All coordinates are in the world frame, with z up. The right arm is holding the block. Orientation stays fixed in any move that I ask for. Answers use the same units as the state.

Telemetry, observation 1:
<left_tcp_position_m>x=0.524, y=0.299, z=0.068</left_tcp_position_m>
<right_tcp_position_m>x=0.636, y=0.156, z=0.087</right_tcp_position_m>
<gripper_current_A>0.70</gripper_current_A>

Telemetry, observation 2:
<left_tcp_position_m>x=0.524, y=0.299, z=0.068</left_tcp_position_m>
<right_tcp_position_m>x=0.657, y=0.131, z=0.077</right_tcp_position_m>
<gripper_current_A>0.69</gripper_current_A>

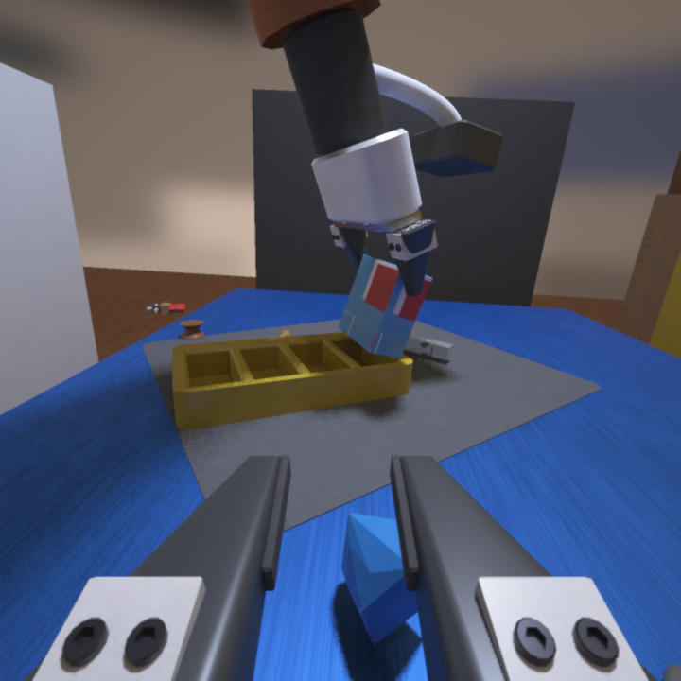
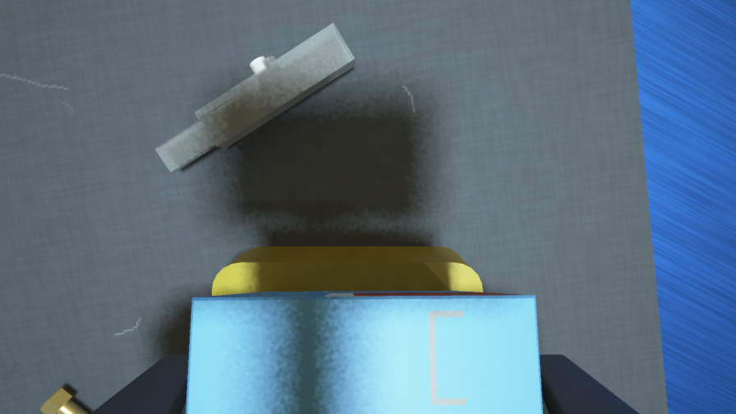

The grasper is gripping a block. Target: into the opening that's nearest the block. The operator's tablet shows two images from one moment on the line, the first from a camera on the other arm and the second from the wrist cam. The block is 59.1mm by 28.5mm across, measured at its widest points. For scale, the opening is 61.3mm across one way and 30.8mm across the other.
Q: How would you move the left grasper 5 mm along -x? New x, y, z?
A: x=0.519, y=0.299, z=0.068
